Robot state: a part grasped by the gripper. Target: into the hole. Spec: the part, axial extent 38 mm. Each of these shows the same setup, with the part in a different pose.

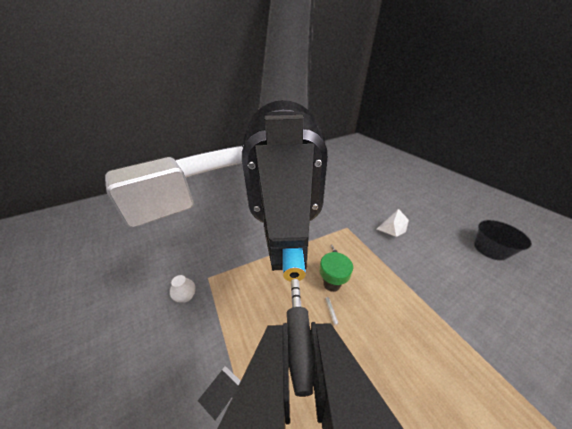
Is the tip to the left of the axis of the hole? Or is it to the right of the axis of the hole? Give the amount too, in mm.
0.0 mm
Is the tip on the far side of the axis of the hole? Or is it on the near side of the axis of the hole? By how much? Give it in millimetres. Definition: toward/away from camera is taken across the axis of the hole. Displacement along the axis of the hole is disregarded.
Near side, 0.1 mm
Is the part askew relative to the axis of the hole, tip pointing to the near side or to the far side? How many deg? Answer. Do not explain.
0°
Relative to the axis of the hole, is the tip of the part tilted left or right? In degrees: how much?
Left, 1°
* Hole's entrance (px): (294,274)
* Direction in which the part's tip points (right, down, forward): [-0.04, -0.61, 0.79]
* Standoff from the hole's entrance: 3.0 mm

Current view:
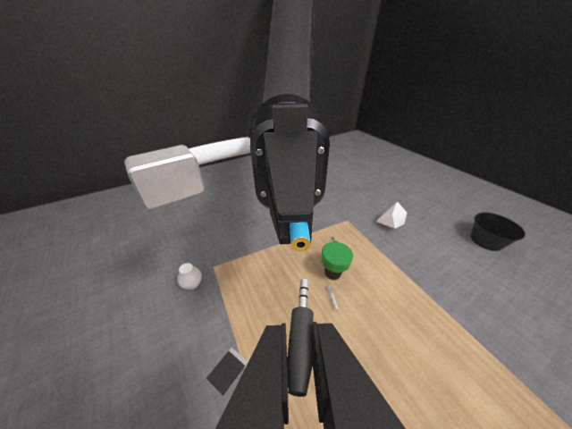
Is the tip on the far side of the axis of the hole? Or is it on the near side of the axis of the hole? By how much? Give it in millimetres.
Far side, 1.2 mm
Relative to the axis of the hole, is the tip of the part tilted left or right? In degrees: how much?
Right, 8°
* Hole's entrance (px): (300,244)
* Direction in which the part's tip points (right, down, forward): [0.12, -0.62, 0.78]
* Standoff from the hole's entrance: 19.4 mm

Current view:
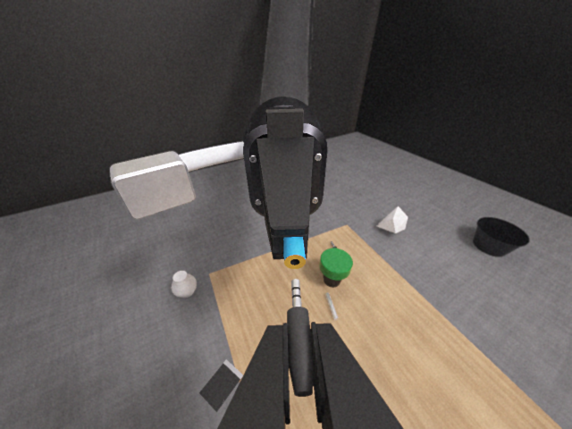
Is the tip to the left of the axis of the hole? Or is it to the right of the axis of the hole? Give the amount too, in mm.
Left, 0.4 mm
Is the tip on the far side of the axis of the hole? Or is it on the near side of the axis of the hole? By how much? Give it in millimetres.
Far side, 1.8 mm
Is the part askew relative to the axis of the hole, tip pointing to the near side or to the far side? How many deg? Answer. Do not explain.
0°
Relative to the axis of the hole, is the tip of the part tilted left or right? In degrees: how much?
0°
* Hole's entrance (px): (295,262)
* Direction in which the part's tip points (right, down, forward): [-0.03, -0.61, 0.79]
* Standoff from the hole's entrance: 8.3 mm

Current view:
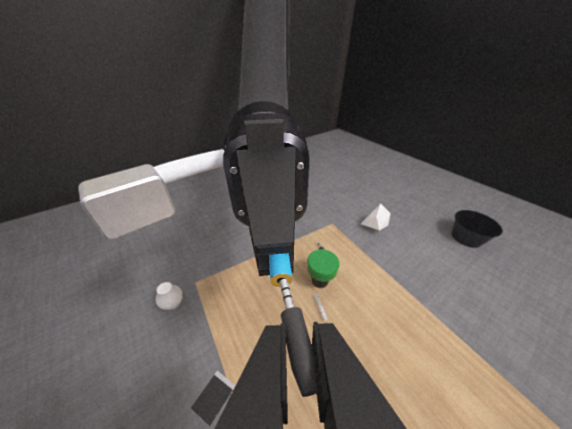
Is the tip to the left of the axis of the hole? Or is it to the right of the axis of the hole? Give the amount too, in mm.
Right, 0.8 mm
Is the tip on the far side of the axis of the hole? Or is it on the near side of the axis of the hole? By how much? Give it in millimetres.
Near side, 3.7 mm
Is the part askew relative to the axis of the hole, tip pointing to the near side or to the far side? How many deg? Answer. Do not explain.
Near side, 2°
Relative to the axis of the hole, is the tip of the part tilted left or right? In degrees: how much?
Left, 6°
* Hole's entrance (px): (281,280)
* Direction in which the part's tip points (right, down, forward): [-0.21, -0.62, 0.75]
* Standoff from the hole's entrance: 2.8 mm

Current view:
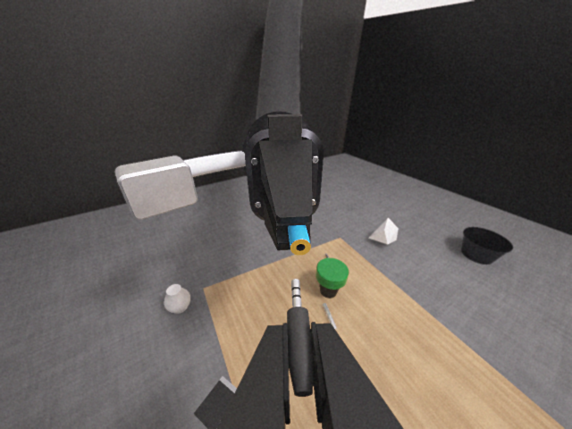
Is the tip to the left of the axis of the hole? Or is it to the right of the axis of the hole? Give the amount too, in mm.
Left, 4.7 mm
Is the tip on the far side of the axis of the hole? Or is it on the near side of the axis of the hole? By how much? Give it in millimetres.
Far side, 4.8 mm
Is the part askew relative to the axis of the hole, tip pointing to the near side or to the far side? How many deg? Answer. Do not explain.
Near side, 5°
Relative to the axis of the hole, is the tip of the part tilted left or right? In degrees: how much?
Right, 3°
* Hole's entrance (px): (300,247)
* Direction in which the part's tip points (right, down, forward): [-0.03, -0.61, 0.79]
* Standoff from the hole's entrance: 14.5 mm

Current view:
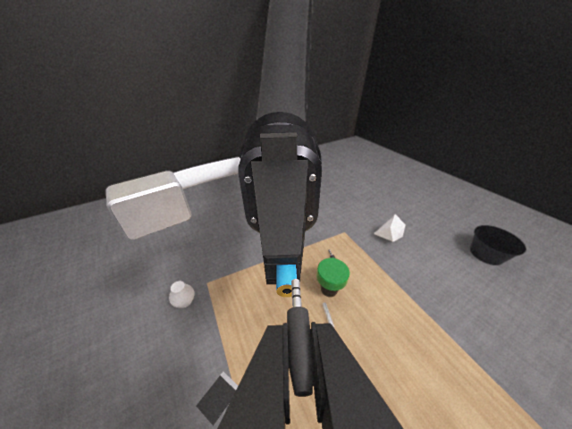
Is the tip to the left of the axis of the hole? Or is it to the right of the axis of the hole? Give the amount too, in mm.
Right, 3.8 mm
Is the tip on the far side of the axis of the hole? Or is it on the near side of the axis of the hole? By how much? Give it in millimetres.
Near side, 9.3 mm
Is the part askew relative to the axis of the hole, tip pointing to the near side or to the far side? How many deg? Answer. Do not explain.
0°
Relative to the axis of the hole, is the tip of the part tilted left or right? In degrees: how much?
0°
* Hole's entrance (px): (287,291)
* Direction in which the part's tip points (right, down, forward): [-0.03, -0.61, 0.79]
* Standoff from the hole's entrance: 1.3 mm

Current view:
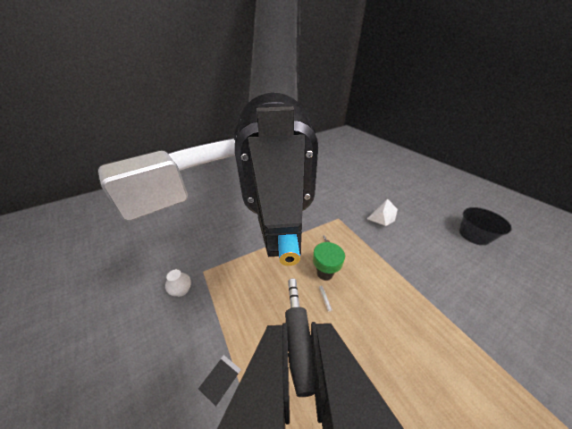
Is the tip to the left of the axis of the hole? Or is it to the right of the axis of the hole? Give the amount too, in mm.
0.0 mm
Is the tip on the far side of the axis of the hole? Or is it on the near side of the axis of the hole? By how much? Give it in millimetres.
0.0 mm
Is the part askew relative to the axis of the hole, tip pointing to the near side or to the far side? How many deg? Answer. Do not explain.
0°
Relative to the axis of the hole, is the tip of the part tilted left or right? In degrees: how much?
0°
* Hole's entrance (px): (289,259)
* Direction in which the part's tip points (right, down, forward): [-0.08, -0.63, 0.77]
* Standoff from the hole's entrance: 11.1 mm

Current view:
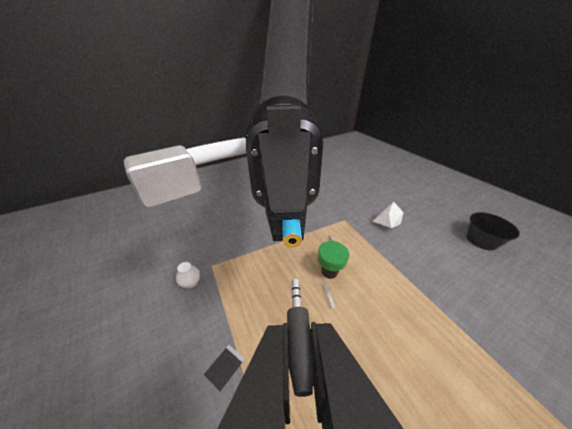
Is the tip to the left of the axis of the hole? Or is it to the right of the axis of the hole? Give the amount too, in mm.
0.0 mm
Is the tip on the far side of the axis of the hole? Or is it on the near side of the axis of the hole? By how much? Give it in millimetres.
0.0 mm
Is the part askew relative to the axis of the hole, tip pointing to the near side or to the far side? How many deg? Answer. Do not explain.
0°
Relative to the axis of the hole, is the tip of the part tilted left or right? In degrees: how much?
0°
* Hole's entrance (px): (292,240)
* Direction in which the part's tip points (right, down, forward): [-0.03, -0.61, 0.79]
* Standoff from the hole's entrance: 23.5 mm
